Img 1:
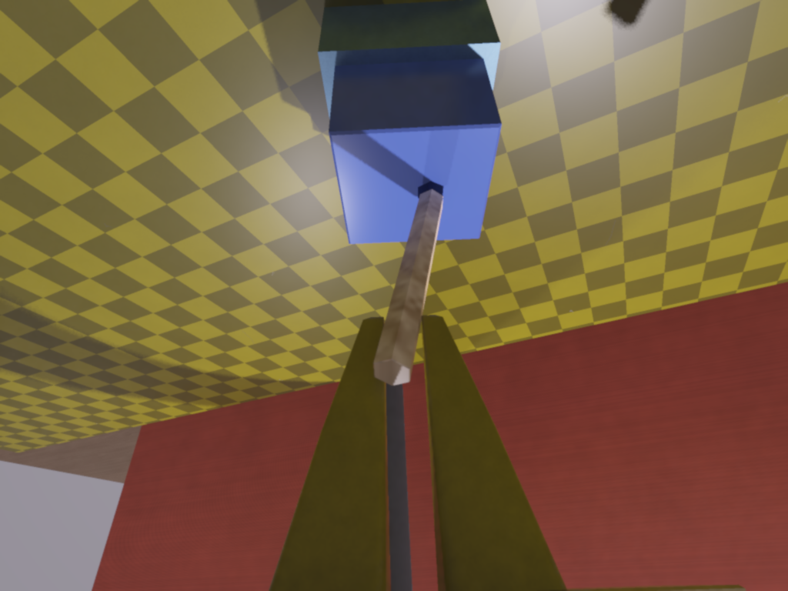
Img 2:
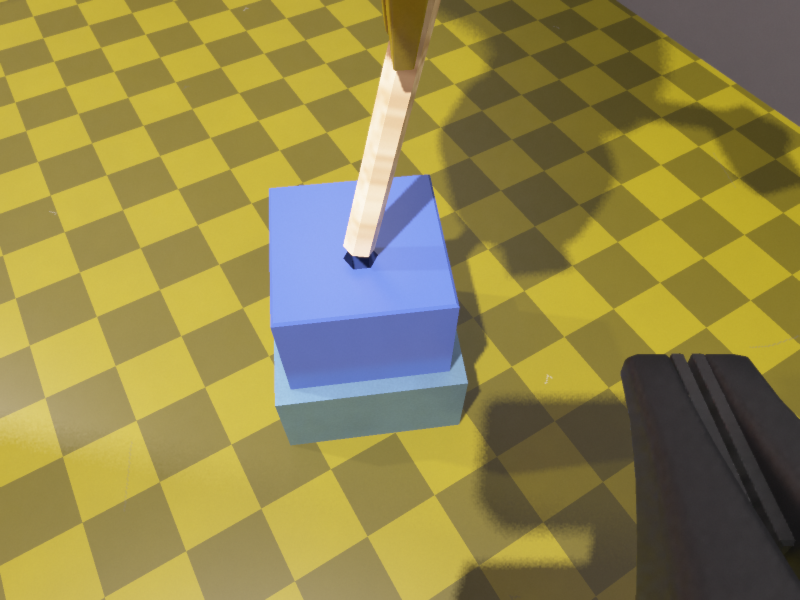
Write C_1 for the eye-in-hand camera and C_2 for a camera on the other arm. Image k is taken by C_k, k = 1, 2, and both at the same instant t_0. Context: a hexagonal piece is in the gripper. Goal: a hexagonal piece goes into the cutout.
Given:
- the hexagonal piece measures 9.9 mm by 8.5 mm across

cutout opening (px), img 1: [430, 192]
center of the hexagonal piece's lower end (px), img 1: [431, 200]
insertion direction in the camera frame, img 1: [-0.02, -0.82, 0.56]
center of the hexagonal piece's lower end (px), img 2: [358, 248]
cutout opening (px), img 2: [360, 256]
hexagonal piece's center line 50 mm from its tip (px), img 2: [396, 95]
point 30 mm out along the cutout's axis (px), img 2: [355, 188]
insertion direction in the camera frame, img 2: [-0.01, 0.56, 0.83]
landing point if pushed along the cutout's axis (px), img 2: [359, 256]
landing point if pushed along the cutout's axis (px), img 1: [430, 192]
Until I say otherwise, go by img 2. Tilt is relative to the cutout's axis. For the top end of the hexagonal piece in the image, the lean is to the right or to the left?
right
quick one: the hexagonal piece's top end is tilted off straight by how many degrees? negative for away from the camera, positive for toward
-12°
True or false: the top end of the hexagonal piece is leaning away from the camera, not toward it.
True
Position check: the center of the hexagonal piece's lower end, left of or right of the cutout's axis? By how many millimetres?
0 mm
